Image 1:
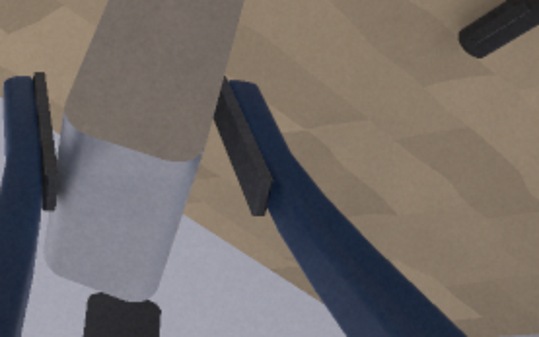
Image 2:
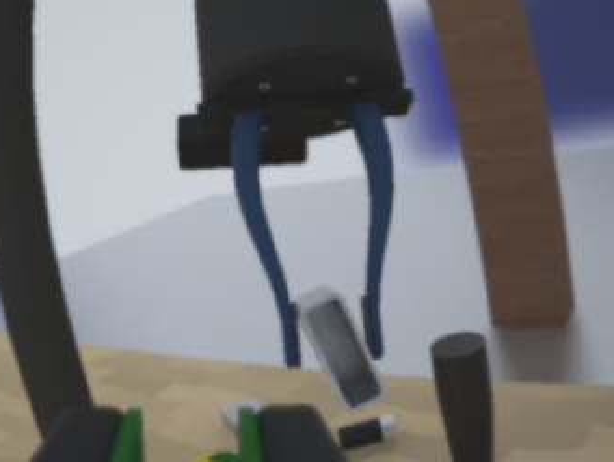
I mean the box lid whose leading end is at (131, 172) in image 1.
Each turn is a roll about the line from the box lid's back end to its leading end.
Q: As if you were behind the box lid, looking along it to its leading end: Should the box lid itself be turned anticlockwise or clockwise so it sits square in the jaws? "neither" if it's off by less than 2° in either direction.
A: anticlockwise
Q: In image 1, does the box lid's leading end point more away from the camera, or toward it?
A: away
